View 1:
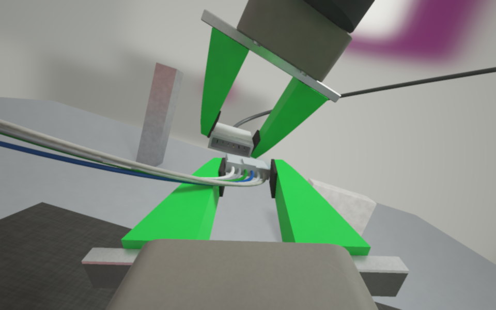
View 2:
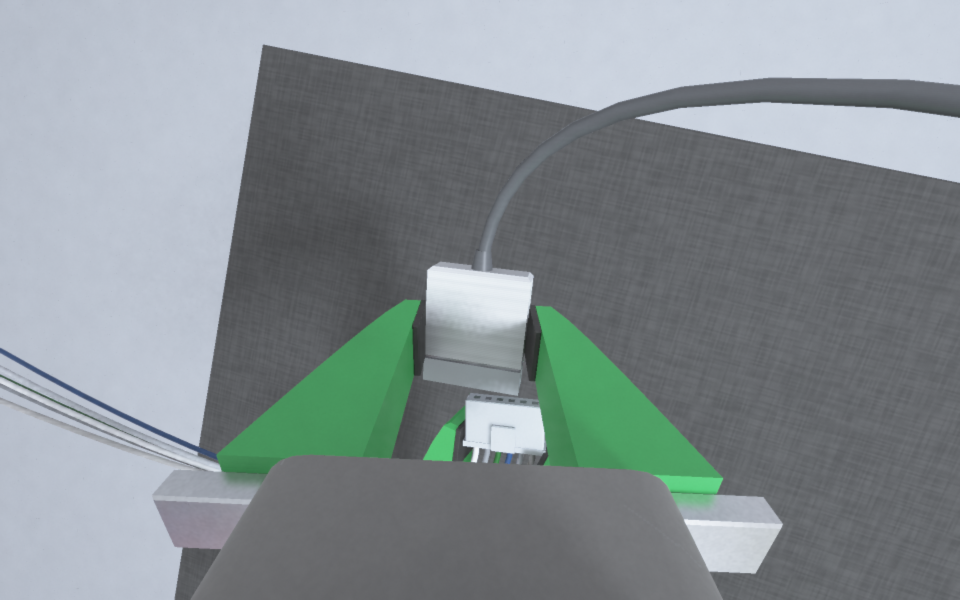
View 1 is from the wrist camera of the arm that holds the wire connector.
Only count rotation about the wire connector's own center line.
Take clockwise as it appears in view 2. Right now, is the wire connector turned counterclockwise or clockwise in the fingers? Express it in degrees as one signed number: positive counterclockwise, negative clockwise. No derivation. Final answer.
+14.1
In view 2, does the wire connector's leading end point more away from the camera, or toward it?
toward
